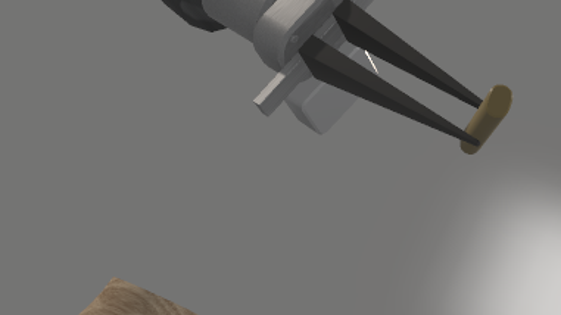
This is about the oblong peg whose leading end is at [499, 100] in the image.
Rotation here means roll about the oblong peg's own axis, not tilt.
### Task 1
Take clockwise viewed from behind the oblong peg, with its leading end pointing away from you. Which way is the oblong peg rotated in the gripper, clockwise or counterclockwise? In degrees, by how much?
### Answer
Clockwise, 18 degrees
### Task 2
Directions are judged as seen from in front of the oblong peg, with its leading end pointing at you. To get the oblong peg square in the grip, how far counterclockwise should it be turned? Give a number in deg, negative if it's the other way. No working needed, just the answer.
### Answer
-18
